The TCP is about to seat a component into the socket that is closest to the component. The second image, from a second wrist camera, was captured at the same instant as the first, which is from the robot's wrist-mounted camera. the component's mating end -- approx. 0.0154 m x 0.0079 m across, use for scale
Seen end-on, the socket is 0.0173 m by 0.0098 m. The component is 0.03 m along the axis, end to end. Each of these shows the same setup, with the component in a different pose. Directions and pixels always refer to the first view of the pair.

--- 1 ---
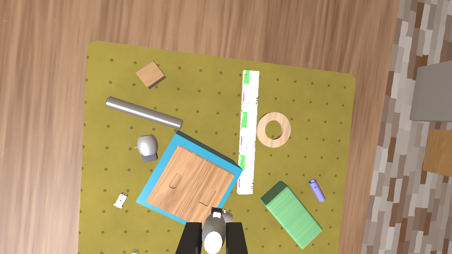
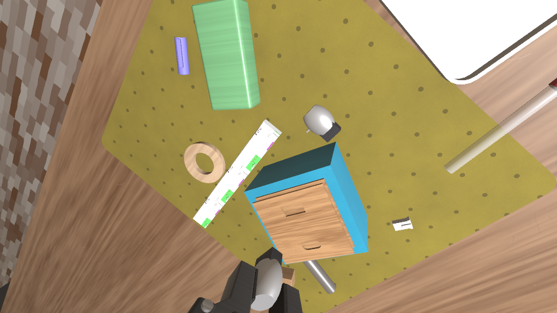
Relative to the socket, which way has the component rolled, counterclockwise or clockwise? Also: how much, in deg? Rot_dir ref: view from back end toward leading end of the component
Counterclockwise, 21.6°
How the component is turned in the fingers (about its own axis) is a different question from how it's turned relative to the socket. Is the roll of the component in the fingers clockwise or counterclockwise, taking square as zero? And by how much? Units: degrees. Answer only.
Clockwise, 8.9°
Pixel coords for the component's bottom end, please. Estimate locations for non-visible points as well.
[215, 216]
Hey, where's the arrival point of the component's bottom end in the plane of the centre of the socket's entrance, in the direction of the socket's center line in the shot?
[209, 193]

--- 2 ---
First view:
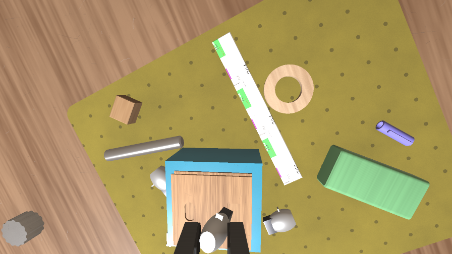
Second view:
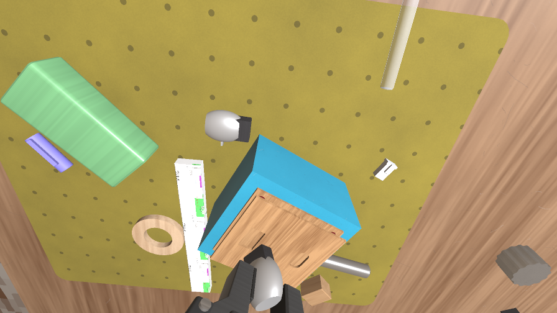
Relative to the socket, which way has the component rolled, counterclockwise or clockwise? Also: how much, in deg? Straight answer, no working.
Clockwise, 15.9°
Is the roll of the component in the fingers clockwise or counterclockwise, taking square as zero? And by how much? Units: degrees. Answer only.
Clockwise, 15.6°
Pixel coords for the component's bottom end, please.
[226, 217]
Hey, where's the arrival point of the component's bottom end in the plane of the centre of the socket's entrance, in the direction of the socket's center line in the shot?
[227, 212]

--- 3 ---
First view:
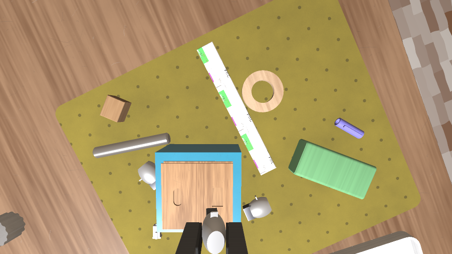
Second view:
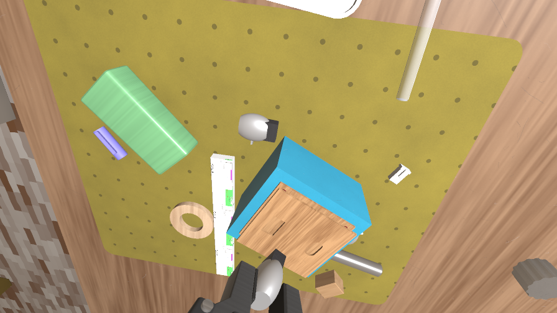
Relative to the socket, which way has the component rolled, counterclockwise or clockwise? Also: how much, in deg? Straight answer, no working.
Clockwise, 1.1°
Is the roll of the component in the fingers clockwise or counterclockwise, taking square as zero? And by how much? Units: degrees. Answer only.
Clockwise, 1.4°
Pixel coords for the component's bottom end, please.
[211, 217]
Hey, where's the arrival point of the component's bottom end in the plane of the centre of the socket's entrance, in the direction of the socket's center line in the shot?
[213, 201]

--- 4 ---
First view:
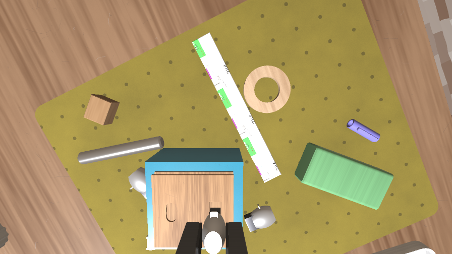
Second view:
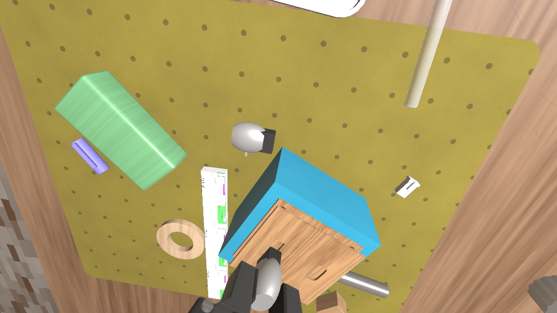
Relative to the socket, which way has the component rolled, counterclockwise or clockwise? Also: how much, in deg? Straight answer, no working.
0.0°
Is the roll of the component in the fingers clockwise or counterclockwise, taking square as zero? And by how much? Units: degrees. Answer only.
0.0°
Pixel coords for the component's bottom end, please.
[215, 216]
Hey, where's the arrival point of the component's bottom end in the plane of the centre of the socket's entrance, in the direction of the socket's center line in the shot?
[215, 212]
